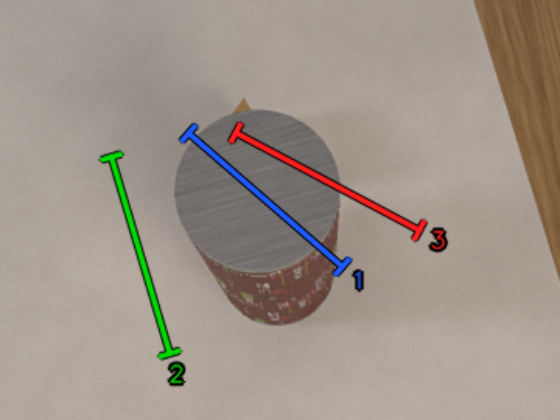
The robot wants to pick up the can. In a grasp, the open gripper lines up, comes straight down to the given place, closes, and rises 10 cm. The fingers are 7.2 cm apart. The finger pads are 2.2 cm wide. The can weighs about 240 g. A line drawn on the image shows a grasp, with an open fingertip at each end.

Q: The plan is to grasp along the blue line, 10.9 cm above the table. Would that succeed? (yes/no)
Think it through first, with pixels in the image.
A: Open fingertips: [188, 133] and [342, 266]
Way in: clear.
The fingers overlap it by 2.5 cm from their tips.
Width at the pads: 5.2 cm
Once gripped, the pads press on it head-on.
Weight: about 240 g
Center of mass: [269, 236], 0.3 cm horizontally from the middle of where it's gripped
The pads can hold that.
Answer: yes
